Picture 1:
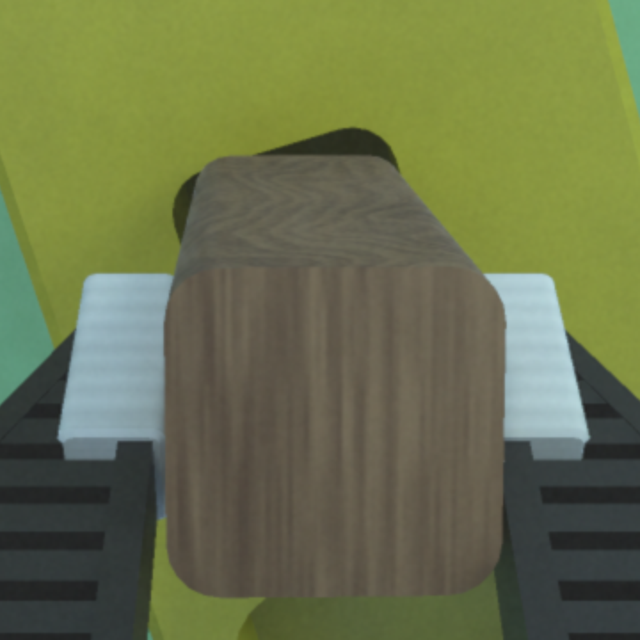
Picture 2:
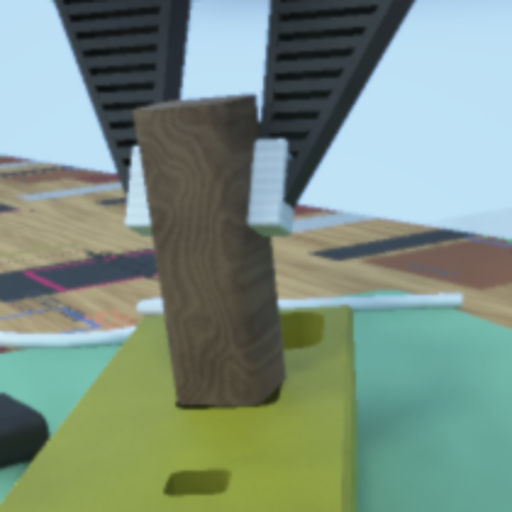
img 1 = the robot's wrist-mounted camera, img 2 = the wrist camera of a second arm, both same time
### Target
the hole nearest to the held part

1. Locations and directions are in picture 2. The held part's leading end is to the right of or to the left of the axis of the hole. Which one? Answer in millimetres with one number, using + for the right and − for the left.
+0.6
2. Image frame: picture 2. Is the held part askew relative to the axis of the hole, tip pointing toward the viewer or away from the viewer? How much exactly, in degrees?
Away, 1 degree
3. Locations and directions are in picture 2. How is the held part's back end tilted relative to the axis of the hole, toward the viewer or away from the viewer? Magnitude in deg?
Toward, 1 degree
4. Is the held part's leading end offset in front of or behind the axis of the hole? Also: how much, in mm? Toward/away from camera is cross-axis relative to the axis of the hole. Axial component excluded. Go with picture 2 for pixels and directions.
In front, 0.5 mm
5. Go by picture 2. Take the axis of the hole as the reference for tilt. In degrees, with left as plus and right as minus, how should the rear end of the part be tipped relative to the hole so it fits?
-2°
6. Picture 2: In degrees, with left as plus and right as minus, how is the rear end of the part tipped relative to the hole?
+2°
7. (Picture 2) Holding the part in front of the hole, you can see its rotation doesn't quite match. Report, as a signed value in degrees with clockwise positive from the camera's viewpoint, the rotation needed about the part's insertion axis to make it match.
-17 degrees
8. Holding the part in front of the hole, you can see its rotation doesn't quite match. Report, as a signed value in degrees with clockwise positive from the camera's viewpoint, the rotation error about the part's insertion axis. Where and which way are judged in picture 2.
+17 degrees
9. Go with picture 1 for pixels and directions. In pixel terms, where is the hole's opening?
(305, 258)
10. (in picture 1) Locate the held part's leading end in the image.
(298, 258)
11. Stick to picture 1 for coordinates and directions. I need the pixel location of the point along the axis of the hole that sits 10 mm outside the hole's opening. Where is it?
(306, 277)
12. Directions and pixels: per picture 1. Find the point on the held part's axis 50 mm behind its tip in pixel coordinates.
(320, 366)
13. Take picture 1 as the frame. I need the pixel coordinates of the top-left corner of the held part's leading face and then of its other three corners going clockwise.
(195, 156), (402, 155), (400, 357), (196, 359)
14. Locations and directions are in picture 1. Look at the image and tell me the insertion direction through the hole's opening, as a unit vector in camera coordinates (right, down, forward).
[0.00, -0.17, 0.99]
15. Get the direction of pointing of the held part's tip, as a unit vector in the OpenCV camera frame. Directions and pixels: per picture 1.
[-0.03, -0.14, 0.99]
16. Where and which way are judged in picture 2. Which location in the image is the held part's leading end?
(232, 389)
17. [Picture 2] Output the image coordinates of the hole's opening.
(230, 391)
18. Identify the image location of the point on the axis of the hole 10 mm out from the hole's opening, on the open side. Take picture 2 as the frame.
(226, 353)
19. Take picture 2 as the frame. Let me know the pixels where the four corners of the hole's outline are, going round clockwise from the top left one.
(187, 378), (284, 374), (277, 405), (171, 410)
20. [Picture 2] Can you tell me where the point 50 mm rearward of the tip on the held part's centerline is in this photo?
(206, 188)
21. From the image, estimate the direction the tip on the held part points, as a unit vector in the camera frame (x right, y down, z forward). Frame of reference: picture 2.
[0.11, 0.91, 0.41]
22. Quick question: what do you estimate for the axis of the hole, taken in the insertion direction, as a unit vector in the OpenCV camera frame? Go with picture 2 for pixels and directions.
[0.07, 0.92, 0.39]
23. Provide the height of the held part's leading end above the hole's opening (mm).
0.7 mm
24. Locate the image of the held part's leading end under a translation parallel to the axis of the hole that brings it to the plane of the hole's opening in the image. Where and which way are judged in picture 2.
(232, 392)
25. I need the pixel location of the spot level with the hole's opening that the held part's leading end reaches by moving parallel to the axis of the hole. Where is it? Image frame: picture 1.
(298, 256)
